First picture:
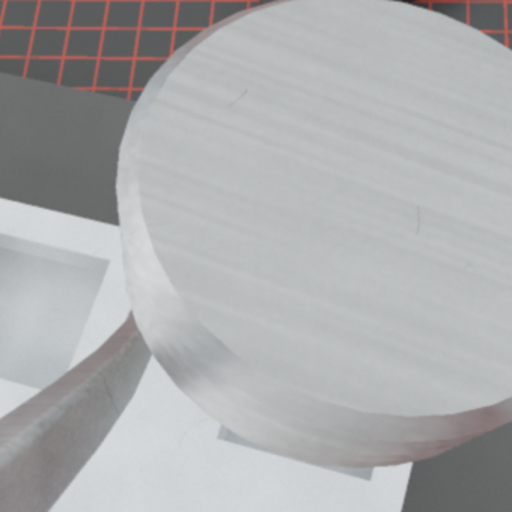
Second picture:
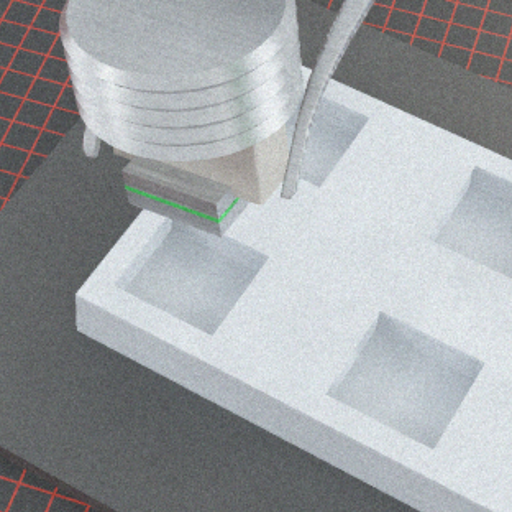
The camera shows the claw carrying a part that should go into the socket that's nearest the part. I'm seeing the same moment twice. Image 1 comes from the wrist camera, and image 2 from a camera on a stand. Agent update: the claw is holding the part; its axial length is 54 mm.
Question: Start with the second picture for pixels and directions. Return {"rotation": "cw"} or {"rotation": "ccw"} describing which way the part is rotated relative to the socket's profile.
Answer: {"rotation": "cw"}
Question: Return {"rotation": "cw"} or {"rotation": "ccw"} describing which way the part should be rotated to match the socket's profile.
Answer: {"rotation": "ccw"}
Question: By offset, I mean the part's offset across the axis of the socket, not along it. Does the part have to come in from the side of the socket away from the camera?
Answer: Yes
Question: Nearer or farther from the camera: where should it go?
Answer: nearer
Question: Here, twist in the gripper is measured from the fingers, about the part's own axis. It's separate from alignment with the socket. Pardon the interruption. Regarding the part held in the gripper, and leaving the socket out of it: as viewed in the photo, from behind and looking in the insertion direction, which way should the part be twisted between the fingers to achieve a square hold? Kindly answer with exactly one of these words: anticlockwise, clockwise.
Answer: anticlockwise
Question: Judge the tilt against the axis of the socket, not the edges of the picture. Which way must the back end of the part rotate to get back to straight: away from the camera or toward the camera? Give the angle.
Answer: Toward the camera, 6°
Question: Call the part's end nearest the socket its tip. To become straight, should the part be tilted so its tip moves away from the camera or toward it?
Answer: It should be tilted so its tip moves away from the camera.
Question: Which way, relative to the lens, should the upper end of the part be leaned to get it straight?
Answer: Toward the lens
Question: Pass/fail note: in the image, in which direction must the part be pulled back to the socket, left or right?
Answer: Left
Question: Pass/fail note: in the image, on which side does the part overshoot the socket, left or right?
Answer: Right
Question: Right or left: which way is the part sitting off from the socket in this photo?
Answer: right
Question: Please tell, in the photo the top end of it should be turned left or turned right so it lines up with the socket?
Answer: right
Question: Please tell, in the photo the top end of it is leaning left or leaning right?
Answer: left
